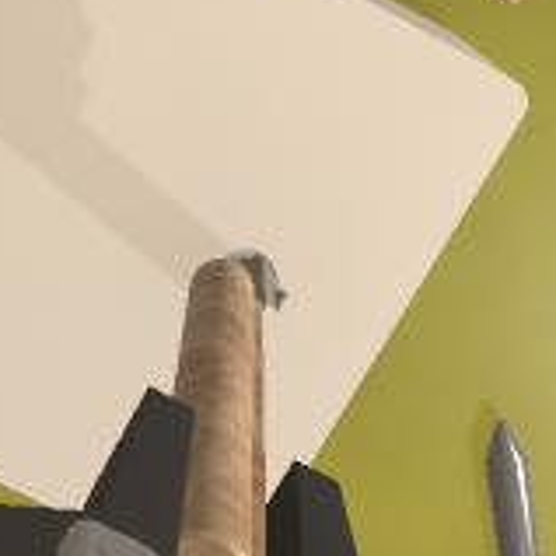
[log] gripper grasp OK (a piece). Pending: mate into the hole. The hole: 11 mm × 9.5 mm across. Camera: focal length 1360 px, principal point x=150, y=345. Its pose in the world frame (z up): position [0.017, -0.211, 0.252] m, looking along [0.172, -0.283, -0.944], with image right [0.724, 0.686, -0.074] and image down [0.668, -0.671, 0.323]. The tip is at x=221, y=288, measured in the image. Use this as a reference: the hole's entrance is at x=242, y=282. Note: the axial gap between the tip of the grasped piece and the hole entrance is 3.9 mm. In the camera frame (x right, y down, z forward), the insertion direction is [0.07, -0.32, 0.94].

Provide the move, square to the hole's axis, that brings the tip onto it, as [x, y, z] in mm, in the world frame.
[2.3, 1.9, 0.0]

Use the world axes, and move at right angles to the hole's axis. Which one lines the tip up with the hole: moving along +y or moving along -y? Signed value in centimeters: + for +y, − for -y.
+0.19

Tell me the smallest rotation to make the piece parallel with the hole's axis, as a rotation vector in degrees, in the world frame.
[0, 0, 0]

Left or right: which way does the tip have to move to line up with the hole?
Right

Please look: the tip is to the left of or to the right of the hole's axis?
Left

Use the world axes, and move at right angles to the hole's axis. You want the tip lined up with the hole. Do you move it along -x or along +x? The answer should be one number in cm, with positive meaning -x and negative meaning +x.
-0.23

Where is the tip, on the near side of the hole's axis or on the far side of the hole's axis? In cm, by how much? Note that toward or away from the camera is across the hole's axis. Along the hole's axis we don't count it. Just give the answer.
0.01 cm to the near side

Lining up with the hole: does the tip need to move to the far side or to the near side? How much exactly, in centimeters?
0.01 cm to the far side

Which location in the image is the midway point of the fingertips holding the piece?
x=214, y=487

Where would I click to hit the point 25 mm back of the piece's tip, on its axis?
x=216, y=345

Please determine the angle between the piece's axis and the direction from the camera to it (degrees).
17

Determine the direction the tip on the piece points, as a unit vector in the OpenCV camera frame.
[0.07, -0.33, 0.94]

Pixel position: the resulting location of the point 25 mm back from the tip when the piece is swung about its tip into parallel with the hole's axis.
x=216, y=344

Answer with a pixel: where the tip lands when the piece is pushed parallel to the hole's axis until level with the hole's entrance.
x=222, y=281
